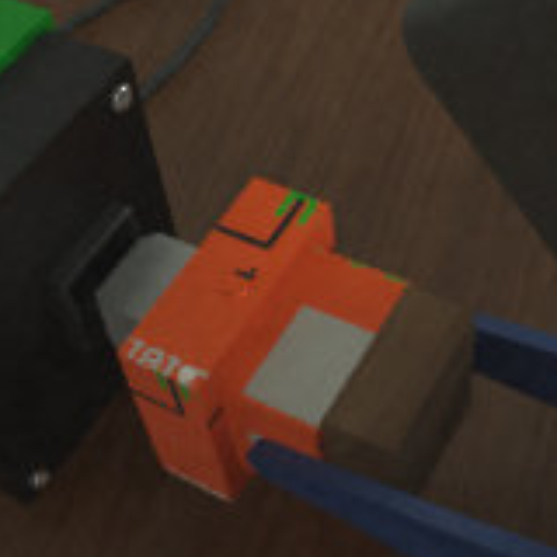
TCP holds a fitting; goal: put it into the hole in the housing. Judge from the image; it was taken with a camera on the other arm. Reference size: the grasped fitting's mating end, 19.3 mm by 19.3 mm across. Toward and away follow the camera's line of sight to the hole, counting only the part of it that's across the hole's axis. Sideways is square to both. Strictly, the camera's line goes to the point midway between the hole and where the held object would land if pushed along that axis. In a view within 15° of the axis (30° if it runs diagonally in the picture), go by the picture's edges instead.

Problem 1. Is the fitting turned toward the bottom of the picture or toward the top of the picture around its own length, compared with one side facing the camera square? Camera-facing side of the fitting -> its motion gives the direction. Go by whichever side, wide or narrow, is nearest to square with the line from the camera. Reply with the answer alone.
Up
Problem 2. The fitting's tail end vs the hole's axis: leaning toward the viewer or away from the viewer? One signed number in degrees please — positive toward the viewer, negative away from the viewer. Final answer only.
0
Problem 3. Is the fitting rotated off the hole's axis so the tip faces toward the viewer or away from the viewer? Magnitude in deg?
0 degrees
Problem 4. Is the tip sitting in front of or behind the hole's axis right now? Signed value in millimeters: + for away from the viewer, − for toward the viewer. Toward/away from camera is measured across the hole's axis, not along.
0.0
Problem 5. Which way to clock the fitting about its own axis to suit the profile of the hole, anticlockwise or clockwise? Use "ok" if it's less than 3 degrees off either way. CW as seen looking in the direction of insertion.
ok
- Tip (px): x=125, y=290
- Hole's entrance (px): x=110, y=283
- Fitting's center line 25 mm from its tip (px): x=231, y=337
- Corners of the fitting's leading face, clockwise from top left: x=139, y=238, x=154, y=286, x=111, y=340, x=93, y=294
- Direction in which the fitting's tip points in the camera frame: [-0.87, -0.29, 0.40]
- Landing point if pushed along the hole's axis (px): x=110, y=283
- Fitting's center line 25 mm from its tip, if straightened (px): x=231, y=337
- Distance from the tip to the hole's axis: 0.0 mm
